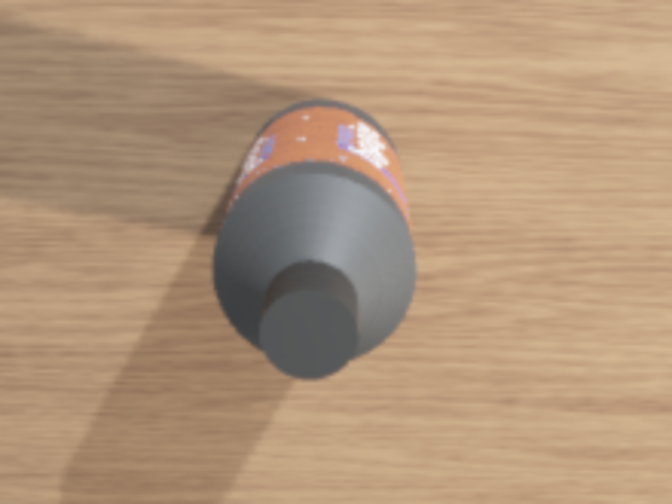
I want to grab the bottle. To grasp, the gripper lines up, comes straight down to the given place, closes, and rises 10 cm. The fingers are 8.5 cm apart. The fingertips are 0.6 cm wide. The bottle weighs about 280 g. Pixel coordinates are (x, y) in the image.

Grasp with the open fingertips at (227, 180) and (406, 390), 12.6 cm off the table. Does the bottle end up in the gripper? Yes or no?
Yes
